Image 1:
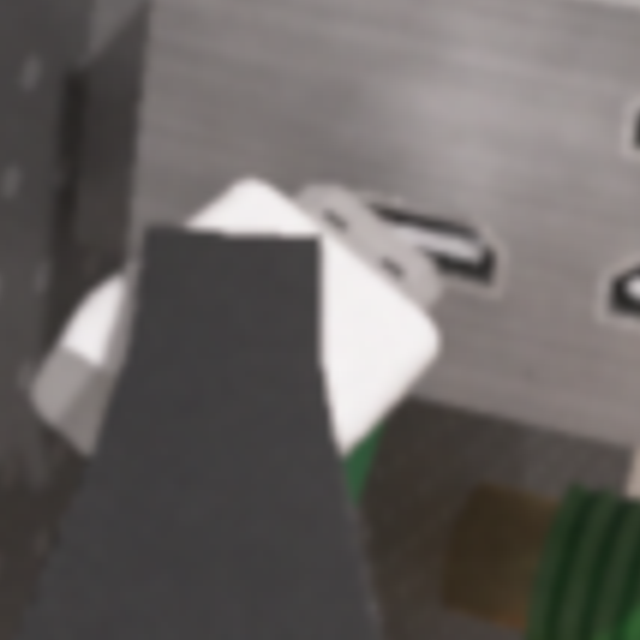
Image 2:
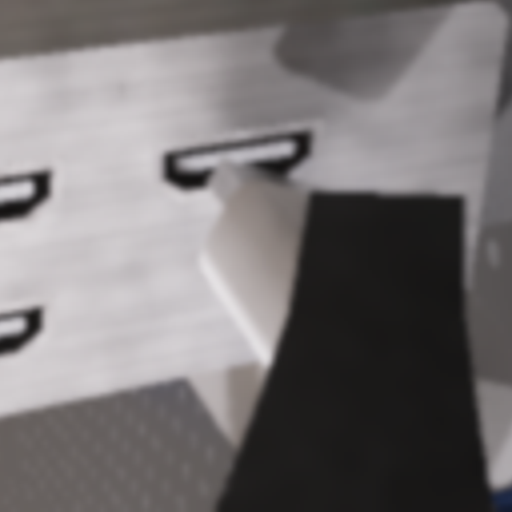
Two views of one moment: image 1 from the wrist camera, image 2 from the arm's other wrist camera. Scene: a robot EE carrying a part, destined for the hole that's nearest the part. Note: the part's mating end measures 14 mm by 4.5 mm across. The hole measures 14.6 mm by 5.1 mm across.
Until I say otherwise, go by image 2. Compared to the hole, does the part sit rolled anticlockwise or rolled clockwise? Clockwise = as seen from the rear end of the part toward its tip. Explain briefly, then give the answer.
Across its tip, its midline runs from [259, 218] to [282, 174]
Matched to the hole, that would run from [270, 218] to [272, 174]
So it's rolled about 28° clockwise
=> Clockwise
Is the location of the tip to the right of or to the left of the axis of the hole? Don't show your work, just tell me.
Right
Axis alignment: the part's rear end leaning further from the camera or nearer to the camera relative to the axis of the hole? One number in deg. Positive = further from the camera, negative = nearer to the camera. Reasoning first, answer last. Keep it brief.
If it were straight, the part would be seen about 42° from end-on
It's seen about 37° from end-on
Its rear end leans 42 - 37 = 5° nearer to the camera, so its tip points further from the camera
=> -5
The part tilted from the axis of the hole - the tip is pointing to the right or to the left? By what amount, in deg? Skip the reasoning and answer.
Left, 9 degrees
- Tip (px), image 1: [375, 240]
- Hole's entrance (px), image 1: [414, 241]
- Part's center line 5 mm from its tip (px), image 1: [347, 265]
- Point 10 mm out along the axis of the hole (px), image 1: [374, 279]
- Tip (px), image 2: [271, 196]
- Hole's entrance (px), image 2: [238, 161]
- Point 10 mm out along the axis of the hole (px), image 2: [266, 229]
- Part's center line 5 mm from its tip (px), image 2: [291, 222]
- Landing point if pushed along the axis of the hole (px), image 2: [259, 167]
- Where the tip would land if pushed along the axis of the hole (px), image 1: [392, 224]
